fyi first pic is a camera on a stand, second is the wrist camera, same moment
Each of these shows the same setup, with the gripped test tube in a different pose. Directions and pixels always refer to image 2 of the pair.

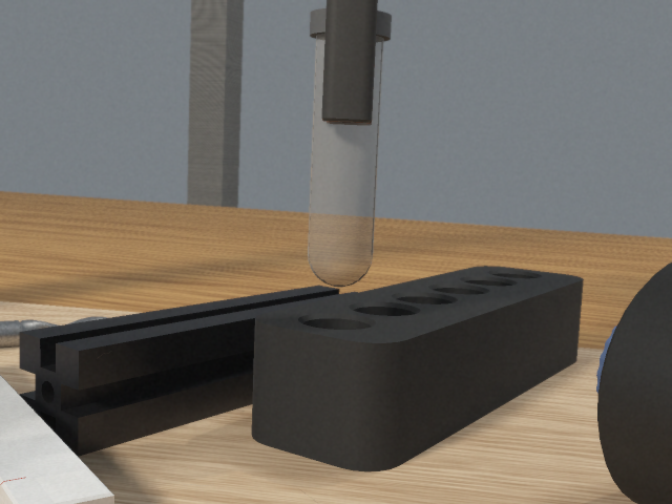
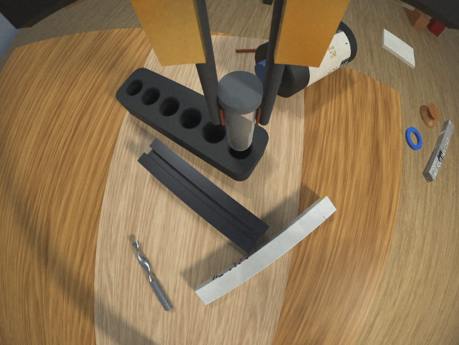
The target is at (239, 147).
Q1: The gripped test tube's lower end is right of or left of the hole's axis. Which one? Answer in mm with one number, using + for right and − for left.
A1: 0.0
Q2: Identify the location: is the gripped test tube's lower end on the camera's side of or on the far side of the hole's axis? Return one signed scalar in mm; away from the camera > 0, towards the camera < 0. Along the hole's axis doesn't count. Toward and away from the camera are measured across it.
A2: 0.0
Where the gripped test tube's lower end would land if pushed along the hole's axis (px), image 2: (239, 147)

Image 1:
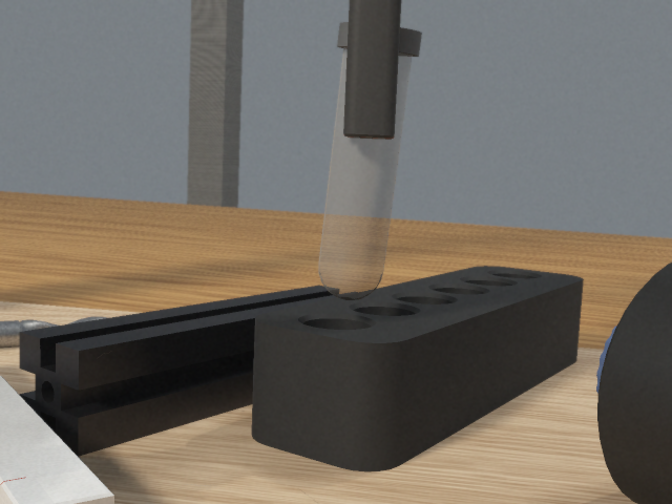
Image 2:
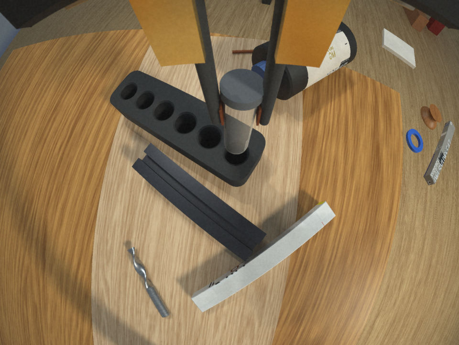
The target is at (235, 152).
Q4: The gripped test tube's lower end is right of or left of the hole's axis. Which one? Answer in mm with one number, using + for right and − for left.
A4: 0.1
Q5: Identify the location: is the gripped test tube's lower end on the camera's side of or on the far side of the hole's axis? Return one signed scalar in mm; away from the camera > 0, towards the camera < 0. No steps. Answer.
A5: 2.7
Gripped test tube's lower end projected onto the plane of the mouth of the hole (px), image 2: (235, 149)

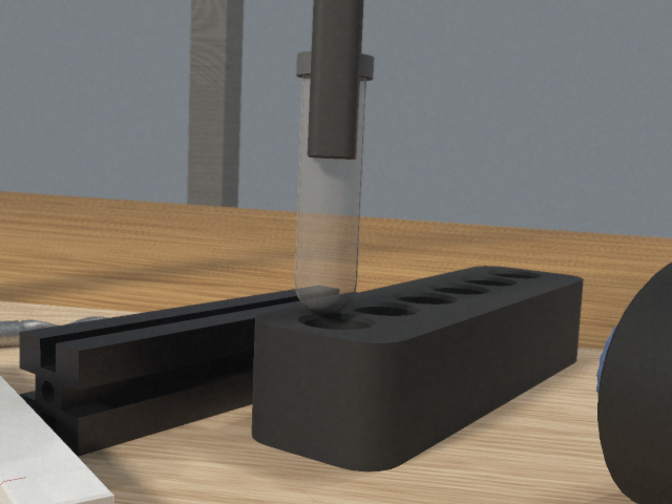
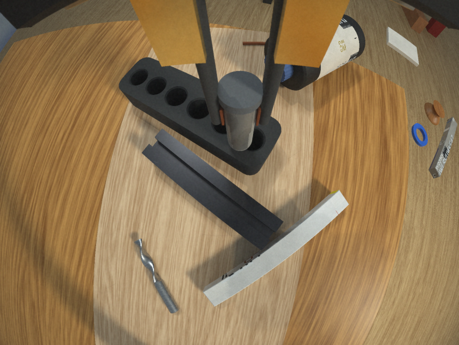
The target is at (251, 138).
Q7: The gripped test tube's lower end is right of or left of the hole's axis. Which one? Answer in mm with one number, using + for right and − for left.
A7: -9.6
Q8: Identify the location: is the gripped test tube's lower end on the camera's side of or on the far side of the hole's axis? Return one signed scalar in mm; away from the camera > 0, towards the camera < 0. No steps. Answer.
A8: -5.6
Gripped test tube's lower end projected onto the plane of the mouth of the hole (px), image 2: (239, 143)

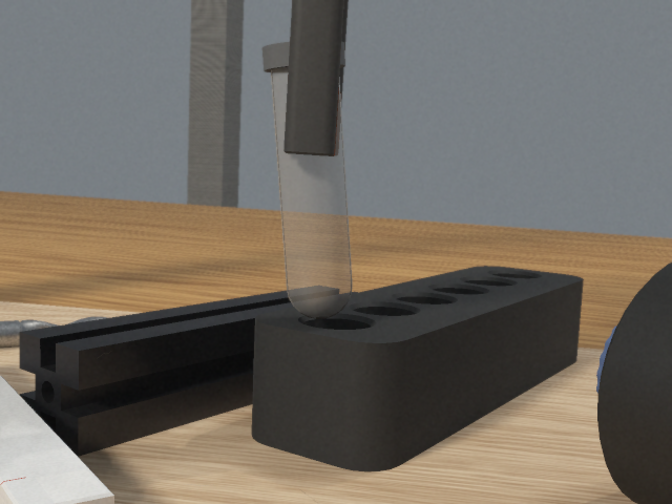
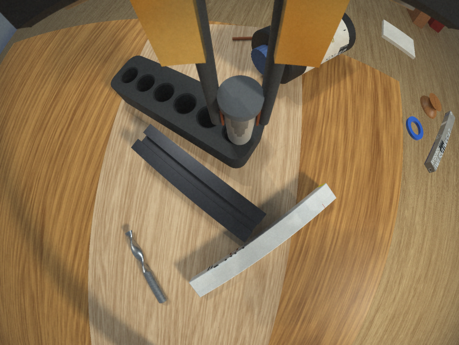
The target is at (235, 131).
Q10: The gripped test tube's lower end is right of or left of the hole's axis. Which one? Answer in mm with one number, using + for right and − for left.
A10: 3.5
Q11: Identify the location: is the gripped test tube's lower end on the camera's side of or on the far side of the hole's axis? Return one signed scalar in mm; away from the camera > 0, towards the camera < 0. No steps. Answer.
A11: -4.7
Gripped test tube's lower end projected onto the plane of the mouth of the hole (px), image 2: (239, 136)
